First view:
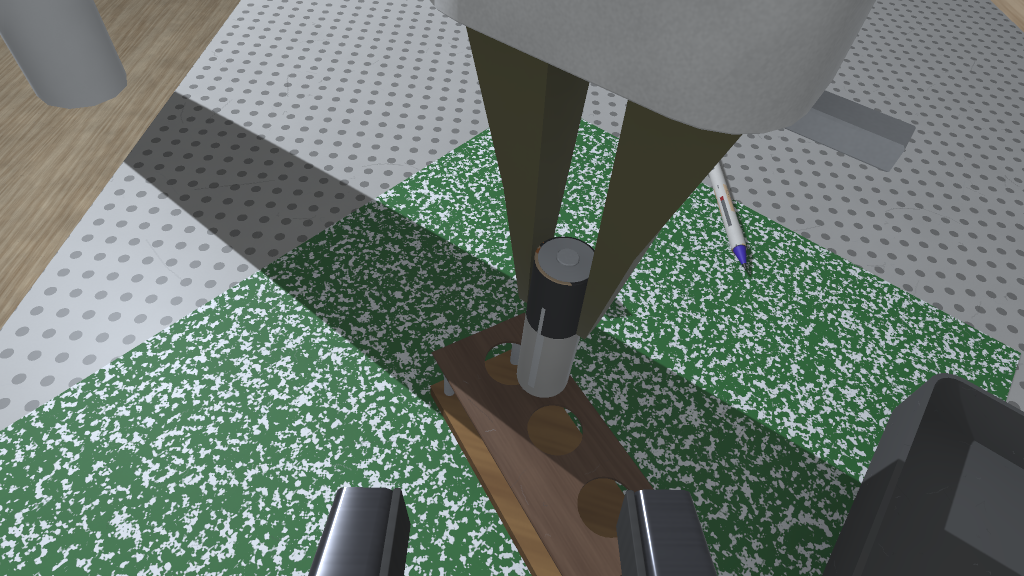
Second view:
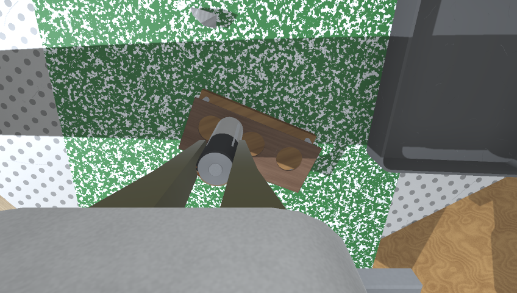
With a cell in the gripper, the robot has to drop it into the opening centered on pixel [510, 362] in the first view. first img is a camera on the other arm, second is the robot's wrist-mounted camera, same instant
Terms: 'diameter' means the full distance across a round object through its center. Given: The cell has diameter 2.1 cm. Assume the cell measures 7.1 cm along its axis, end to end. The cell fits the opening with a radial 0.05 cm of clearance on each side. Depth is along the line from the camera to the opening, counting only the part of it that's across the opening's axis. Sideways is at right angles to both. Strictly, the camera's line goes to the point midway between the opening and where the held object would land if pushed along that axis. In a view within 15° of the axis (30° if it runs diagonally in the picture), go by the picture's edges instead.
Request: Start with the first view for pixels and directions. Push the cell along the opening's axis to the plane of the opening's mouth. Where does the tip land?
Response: (541, 381)

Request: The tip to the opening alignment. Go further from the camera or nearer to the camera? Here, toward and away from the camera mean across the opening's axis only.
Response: Further

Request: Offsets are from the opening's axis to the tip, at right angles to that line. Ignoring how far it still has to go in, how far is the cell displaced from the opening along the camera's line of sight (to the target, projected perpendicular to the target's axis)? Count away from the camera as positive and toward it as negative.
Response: -6.4 mm

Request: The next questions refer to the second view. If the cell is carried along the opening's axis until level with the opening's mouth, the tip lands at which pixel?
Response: (230, 128)

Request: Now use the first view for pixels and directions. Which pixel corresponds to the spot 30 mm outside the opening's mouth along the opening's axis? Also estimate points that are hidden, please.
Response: (516, 319)

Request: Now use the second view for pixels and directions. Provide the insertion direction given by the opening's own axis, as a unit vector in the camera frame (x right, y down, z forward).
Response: [0.00, -0.36, 0.93]

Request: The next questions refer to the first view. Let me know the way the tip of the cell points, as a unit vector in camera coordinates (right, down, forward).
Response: [-0.08, 0.64, 0.77]

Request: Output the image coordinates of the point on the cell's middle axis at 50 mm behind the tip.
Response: (559, 298)

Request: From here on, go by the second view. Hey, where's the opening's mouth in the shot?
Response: (211, 129)

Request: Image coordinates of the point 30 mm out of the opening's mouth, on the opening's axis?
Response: (204, 141)

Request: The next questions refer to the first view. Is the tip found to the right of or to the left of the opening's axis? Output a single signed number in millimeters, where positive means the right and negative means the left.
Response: 13.8

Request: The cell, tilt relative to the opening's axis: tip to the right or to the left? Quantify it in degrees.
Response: 0 deg

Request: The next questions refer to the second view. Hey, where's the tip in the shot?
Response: (229, 129)

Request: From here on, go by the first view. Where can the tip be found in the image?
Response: (542, 375)

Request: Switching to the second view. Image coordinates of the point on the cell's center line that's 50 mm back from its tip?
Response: (221, 154)

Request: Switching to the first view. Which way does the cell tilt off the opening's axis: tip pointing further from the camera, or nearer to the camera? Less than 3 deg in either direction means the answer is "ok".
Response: ok

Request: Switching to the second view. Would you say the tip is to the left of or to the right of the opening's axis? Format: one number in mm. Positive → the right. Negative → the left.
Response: 13.2
